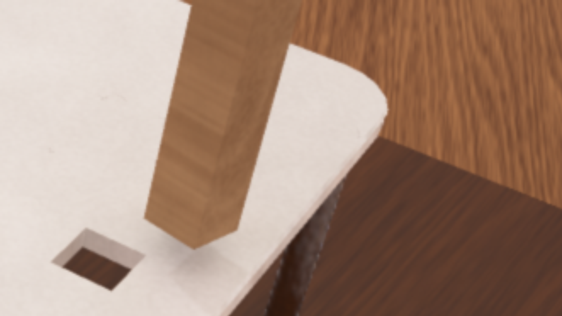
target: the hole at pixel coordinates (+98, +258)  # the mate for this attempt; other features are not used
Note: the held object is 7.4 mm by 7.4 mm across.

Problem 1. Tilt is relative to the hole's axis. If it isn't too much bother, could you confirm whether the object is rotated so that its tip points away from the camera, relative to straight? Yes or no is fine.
No
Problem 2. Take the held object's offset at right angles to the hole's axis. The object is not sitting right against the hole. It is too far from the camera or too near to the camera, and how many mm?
Too far from the camera, by 4.9 mm.
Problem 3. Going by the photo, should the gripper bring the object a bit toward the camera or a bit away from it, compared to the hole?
A bit toward the camera, 4.9 mm.
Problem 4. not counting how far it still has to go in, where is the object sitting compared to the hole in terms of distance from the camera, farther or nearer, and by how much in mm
farther, 4.9 mm
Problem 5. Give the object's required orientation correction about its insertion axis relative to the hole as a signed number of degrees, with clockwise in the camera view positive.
-15°
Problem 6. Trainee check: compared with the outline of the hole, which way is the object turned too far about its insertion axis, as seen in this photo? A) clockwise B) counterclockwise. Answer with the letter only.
A
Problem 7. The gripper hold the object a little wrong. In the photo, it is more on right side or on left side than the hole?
Right side
